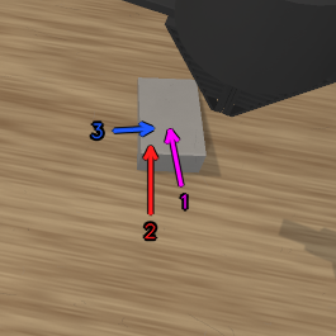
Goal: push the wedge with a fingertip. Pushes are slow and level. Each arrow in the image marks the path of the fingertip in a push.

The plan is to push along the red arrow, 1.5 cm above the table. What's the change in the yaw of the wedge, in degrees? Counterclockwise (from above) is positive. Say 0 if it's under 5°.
-18
